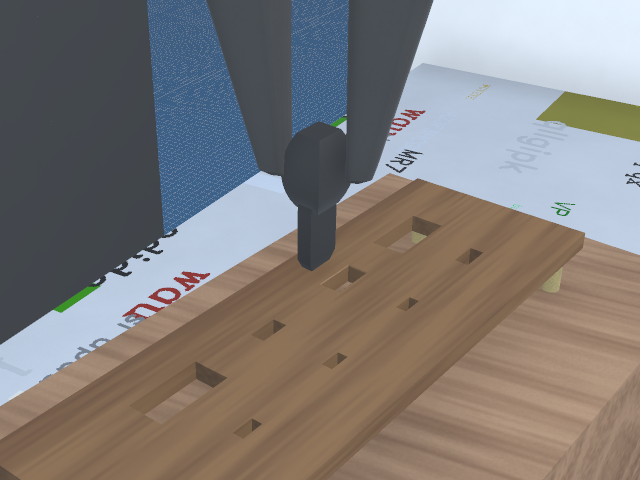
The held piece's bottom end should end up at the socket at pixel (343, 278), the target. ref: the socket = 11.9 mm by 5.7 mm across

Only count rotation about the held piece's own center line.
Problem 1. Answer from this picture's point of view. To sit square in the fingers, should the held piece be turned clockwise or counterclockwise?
Counterclockwise
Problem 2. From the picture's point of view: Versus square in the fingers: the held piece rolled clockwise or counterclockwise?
Clockwise
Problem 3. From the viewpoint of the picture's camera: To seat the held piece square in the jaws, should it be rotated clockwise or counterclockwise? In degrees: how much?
Counterclockwise, 25 degrees
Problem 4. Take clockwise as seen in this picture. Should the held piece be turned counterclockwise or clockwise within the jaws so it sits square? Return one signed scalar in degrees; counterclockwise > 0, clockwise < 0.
25
